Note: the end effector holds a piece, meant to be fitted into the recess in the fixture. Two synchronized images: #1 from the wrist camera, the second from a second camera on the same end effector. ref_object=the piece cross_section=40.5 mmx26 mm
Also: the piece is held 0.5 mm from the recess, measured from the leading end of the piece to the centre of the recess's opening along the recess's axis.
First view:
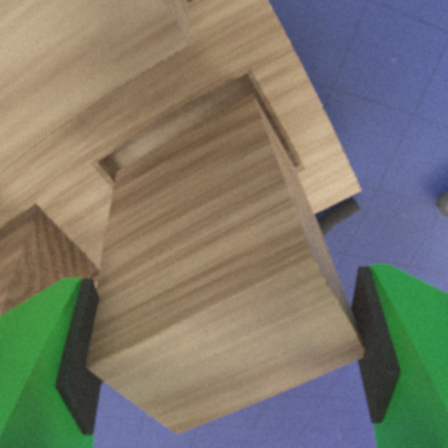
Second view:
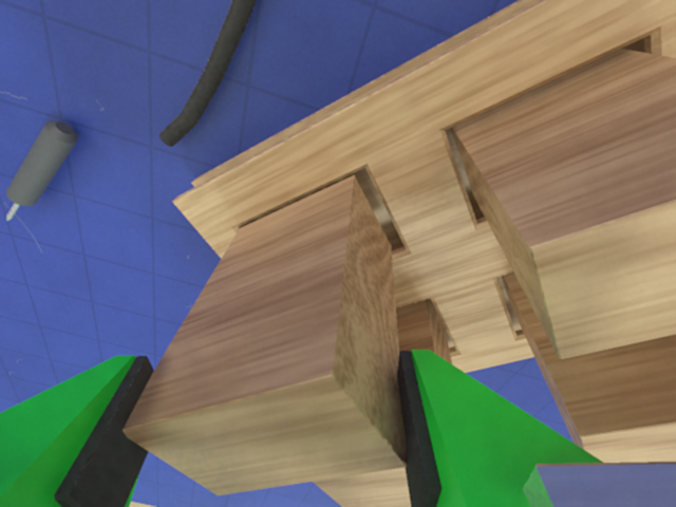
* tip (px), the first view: (207, 169)
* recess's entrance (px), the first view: (199, 164)
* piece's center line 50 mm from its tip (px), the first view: (223, 300)
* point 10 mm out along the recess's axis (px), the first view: (201, 182)
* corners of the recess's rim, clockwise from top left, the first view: (96, 163), (247, 74), (300, 167), (161, 241)
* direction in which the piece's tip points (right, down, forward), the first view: [-0.15, -0.67, 0.72]
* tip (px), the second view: (315, 236)
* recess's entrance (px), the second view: (321, 240)
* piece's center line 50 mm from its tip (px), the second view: (281, 371)
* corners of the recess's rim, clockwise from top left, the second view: (236, 228), (365, 169), (406, 252), (288, 294)
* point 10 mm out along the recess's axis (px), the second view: (317, 258)
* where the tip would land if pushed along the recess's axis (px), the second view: (315, 235)
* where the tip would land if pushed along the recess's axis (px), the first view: (207, 168)
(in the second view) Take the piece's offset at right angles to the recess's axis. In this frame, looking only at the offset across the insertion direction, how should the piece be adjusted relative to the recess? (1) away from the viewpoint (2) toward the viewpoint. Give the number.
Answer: 1
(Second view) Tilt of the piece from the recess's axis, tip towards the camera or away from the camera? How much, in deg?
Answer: 0°
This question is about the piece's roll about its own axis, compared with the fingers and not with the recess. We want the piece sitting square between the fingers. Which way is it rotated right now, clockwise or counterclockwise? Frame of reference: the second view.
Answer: Right now it's rotated counterclockwise, by 27°.
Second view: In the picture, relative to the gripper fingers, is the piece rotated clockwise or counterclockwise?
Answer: It's rotated counterclockwise.
